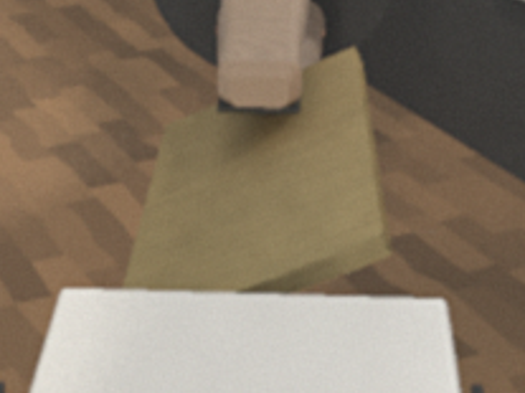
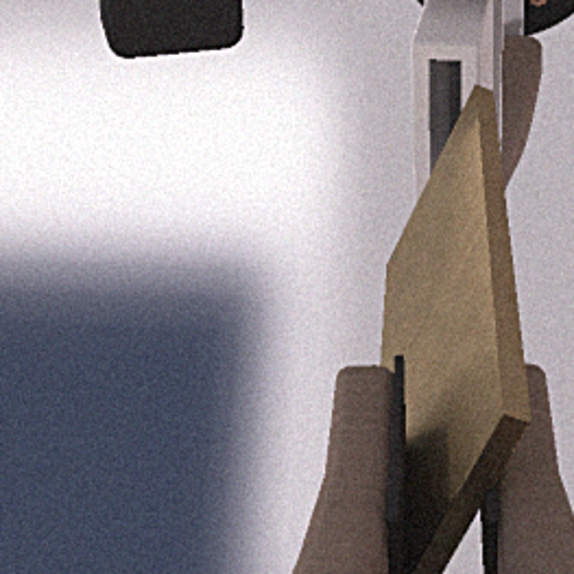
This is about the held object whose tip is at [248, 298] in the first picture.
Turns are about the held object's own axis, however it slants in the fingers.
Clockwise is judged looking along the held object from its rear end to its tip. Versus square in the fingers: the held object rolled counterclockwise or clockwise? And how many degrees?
Clockwise, 24°
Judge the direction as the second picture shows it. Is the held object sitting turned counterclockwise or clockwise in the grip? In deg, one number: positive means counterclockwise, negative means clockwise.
-24
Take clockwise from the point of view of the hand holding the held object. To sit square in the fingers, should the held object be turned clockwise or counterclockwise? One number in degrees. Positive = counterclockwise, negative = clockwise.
24
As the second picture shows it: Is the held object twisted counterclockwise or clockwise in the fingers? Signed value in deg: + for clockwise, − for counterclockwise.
24
